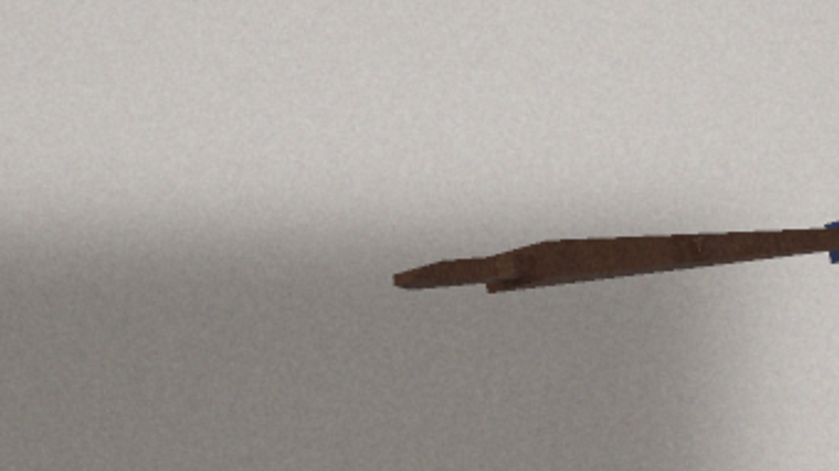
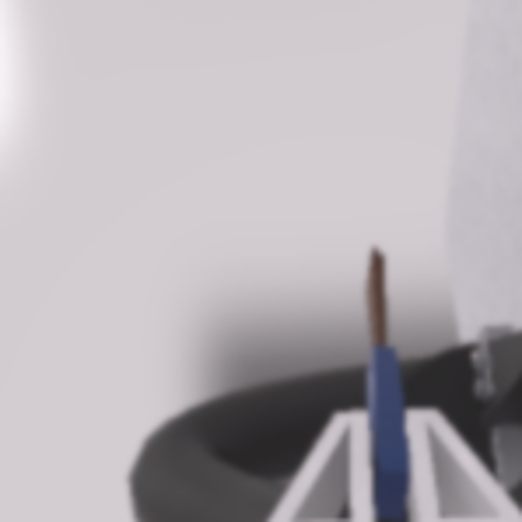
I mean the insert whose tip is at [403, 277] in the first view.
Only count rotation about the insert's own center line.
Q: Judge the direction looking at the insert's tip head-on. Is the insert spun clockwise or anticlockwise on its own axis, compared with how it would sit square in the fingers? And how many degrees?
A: anticlockwise, 9 deg
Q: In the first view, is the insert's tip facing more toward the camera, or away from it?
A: toward
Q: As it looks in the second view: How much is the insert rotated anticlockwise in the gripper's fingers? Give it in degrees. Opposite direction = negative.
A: -9
